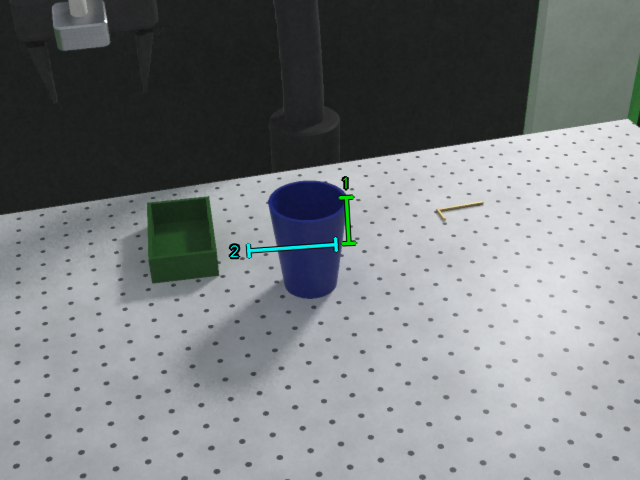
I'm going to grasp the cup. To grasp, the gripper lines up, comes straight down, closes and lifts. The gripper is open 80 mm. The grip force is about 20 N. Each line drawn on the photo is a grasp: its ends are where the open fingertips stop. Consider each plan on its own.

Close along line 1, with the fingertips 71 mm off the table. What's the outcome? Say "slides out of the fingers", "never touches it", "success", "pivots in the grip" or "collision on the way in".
slides out of the fingers

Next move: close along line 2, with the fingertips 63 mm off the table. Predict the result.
A finger hits the cup on the way in.
